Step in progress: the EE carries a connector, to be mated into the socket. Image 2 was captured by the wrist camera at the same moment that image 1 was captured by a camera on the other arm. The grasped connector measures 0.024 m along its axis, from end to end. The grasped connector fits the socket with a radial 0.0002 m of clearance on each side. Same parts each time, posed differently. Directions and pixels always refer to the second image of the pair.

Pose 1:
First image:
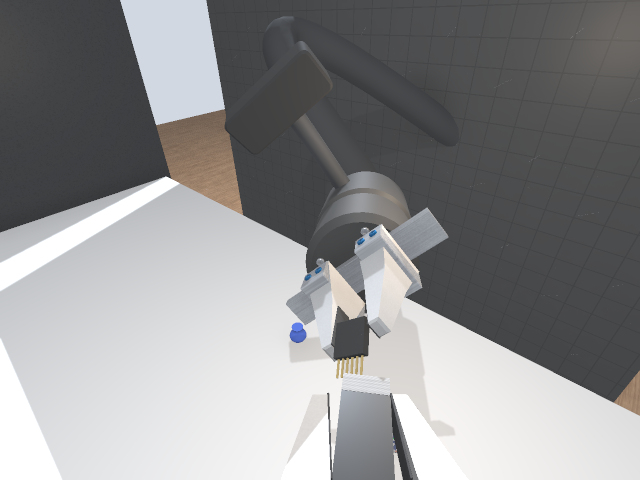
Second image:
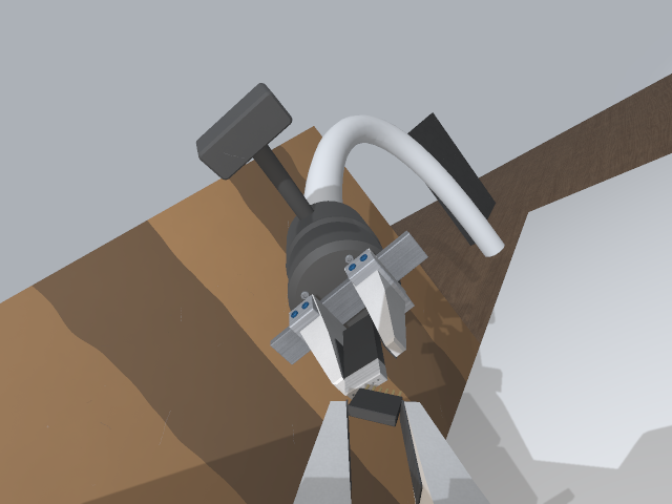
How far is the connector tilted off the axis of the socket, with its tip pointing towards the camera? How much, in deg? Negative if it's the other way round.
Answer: -27
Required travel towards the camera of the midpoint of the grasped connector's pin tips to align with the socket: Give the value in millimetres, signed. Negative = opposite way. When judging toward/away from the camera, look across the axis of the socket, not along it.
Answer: -1
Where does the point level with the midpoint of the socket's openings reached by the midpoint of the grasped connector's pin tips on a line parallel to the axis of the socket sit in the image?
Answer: [383, 383]
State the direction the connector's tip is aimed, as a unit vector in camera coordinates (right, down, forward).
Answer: [0.31, -0.01, 0.95]

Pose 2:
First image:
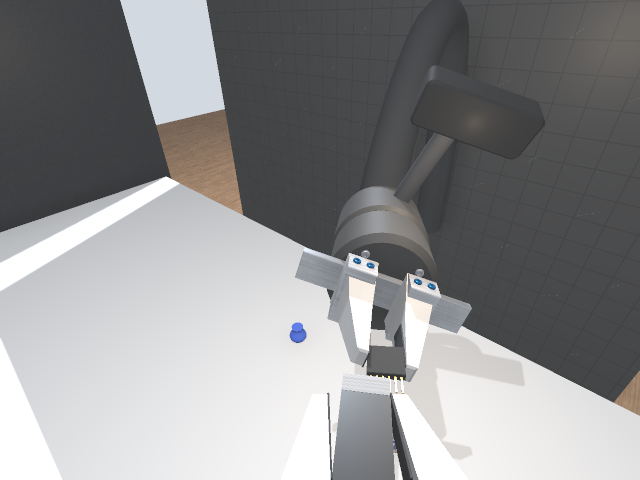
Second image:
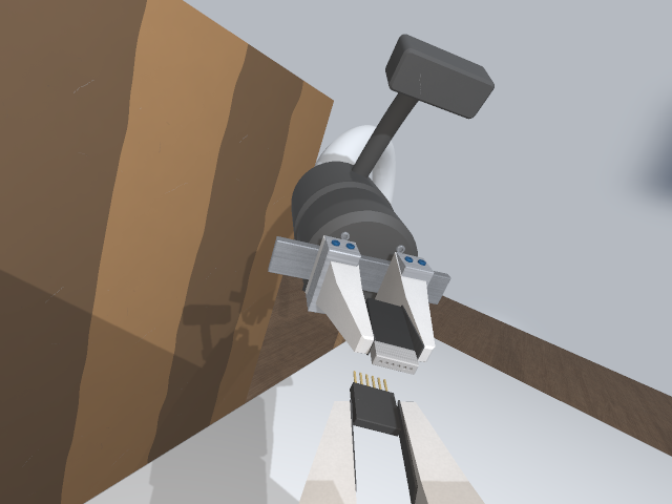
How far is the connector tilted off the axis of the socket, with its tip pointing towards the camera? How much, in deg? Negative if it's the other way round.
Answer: -2
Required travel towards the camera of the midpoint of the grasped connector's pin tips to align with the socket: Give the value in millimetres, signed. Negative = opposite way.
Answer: 2
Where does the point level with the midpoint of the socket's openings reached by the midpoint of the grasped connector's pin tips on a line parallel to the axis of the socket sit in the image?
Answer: [369, 372]
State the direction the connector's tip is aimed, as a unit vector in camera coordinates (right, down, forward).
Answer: [-0.02, -0.39, 0.92]

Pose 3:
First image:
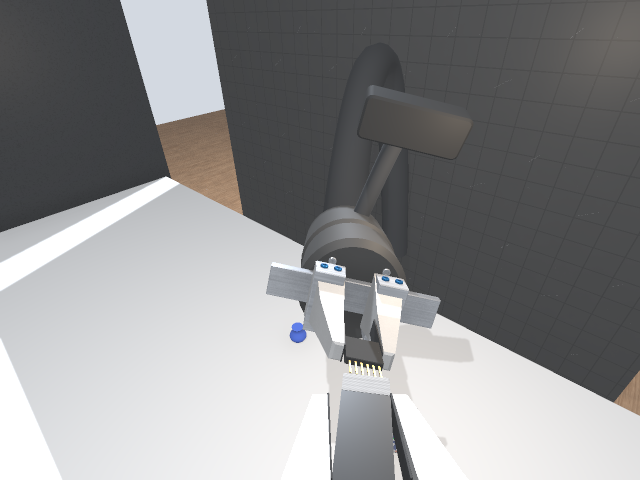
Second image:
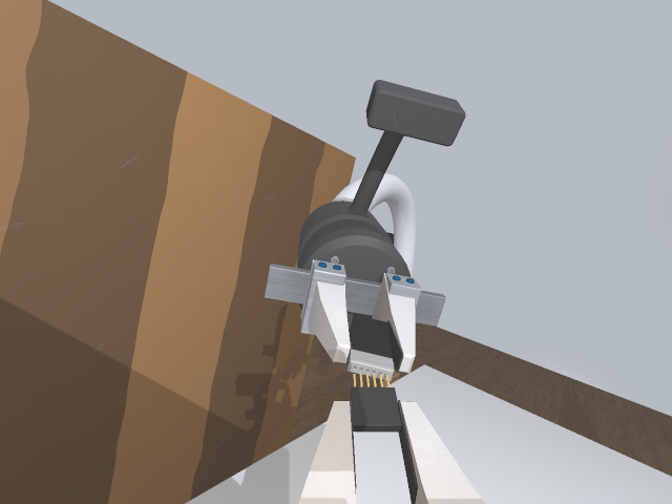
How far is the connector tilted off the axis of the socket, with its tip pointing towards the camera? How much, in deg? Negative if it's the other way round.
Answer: 9
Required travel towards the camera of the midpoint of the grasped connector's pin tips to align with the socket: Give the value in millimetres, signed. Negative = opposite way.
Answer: 0
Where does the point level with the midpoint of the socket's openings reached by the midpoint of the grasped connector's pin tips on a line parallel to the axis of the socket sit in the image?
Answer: [370, 371]
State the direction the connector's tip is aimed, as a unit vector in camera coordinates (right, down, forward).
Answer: [0.00, -0.42, 0.91]

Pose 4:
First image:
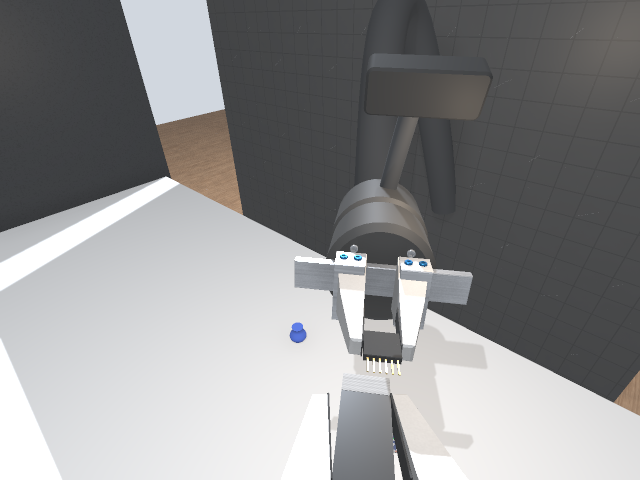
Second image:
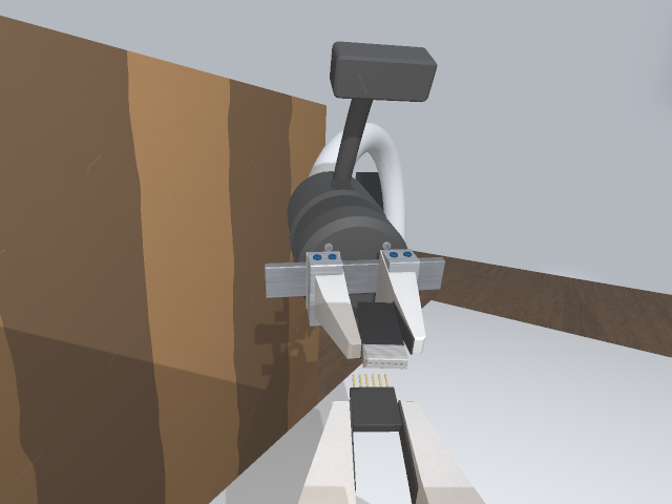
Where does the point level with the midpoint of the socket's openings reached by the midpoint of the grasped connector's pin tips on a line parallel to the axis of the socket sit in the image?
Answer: [368, 365]
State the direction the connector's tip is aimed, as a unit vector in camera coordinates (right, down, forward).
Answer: [-0.03, -0.42, 0.91]

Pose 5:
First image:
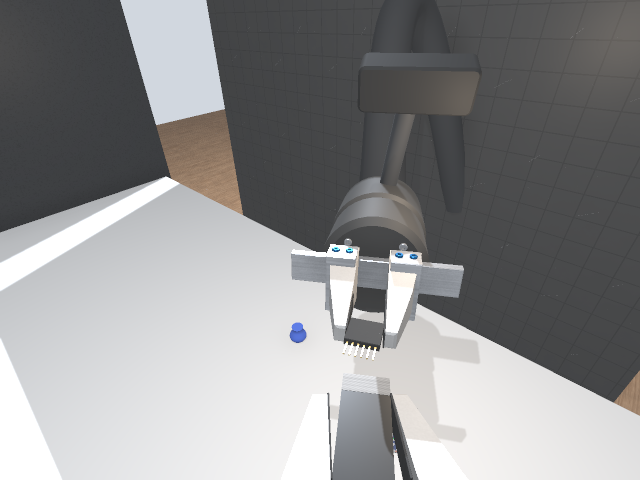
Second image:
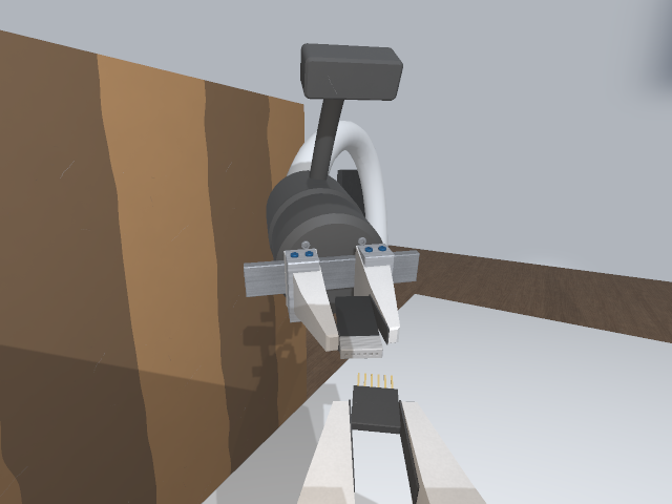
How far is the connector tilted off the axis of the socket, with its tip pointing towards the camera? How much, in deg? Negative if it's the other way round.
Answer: -2
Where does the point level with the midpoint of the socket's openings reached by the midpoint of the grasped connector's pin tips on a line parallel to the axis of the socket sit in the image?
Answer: [370, 353]
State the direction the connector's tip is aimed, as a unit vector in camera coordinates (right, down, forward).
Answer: [0.10, -0.42, 0.90]

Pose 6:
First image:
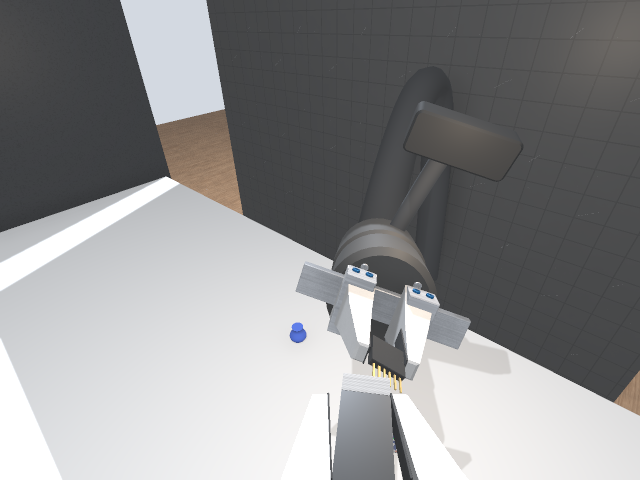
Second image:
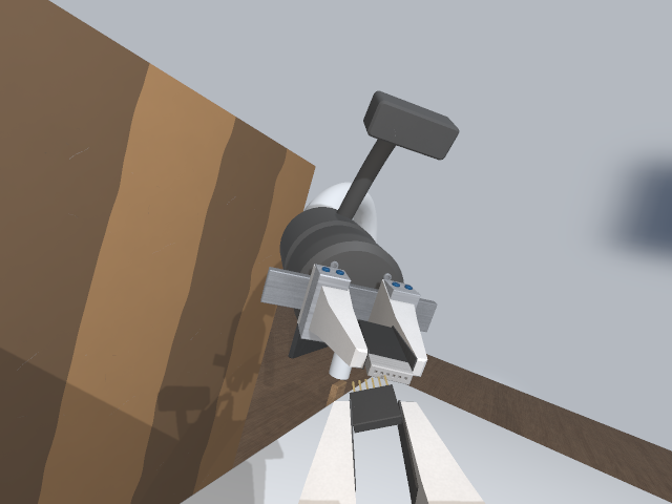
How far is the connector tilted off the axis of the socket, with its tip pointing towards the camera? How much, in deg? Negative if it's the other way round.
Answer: 1
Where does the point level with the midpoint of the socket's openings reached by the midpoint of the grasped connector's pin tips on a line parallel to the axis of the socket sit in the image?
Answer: [368, 376]
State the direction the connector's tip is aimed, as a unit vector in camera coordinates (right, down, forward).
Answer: [-0.03, -0.28, 0.96]
